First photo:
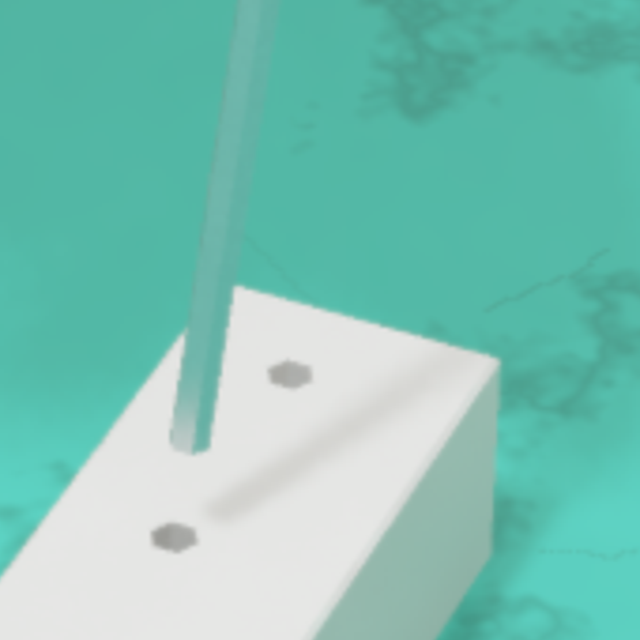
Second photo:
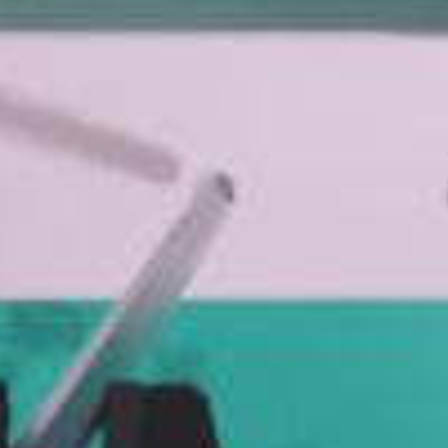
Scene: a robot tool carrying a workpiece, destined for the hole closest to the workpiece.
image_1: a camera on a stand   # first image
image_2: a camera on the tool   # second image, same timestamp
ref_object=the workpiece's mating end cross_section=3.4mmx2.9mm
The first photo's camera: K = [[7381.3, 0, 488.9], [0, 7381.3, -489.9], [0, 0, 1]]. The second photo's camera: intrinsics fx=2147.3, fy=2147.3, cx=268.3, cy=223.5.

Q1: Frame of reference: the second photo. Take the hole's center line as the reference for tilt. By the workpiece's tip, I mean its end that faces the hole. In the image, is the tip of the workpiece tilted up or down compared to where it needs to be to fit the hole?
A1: down
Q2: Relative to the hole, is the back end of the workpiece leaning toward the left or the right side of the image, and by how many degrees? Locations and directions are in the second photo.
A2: Toward the left side, 8 degrees
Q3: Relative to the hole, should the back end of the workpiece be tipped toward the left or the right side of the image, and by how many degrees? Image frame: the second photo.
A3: Toward the right side, 8 degrees
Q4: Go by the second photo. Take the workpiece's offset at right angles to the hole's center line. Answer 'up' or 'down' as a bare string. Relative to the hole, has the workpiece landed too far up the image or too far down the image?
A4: up
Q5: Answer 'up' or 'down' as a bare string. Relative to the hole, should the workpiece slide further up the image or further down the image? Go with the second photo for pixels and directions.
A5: down
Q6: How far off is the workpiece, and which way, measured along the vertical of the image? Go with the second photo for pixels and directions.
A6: 1 mm toward the top
